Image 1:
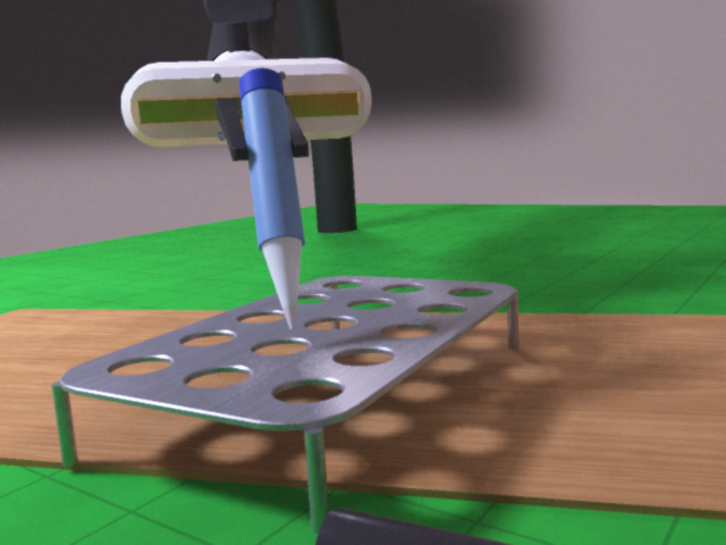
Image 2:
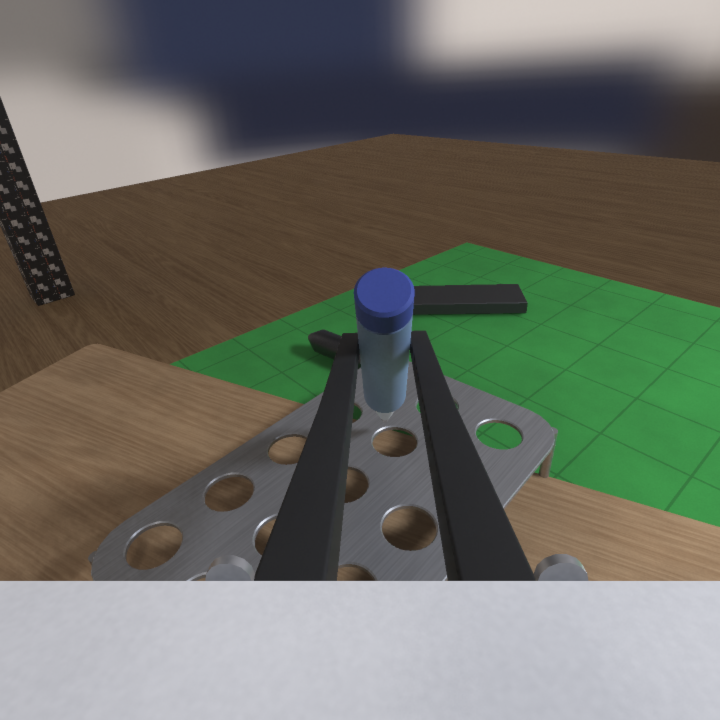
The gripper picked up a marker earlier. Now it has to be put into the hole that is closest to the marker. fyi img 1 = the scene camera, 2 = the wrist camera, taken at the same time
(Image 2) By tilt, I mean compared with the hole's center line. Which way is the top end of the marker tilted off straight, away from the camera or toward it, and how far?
Toward the camera, 30 degrees

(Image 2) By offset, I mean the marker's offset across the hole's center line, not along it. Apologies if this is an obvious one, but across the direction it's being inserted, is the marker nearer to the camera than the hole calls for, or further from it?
further

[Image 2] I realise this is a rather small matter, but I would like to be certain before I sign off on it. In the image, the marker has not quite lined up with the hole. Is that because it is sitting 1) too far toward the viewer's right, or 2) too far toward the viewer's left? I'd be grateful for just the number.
2

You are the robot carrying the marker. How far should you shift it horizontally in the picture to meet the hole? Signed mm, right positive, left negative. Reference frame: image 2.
+4.2 mm
